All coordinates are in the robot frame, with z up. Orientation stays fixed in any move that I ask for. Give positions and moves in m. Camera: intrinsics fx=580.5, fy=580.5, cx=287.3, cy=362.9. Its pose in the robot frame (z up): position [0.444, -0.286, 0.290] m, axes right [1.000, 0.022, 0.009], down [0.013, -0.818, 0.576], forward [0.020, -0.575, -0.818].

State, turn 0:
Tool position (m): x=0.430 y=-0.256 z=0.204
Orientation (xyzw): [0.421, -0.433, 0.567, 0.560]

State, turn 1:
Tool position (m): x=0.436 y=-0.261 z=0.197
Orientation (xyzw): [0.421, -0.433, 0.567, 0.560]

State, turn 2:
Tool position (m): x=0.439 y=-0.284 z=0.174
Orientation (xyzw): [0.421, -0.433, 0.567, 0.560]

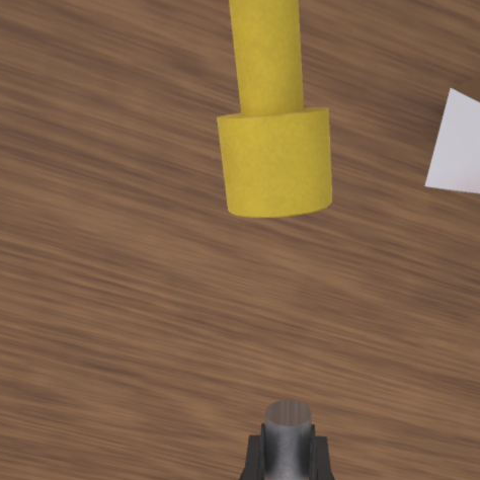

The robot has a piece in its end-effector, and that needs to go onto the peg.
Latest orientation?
[0.421, -0.433, 0.567, 0.560]

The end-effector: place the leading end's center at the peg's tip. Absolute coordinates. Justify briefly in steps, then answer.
Now at x=0.439 y=-0.284 z=0.174
Move by x=0.003 y=-0.054 z=-0.001
x: 0.439 + 0.003 = 0.442
y: -0.284 - 0.054 = -0.338
z: 0.174 - 0.001 = 0.173
So: x=0.442 y=-0.338 z=0.173

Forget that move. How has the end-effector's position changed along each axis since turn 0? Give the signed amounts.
x=0.009 y=-0.028 z=-0.030
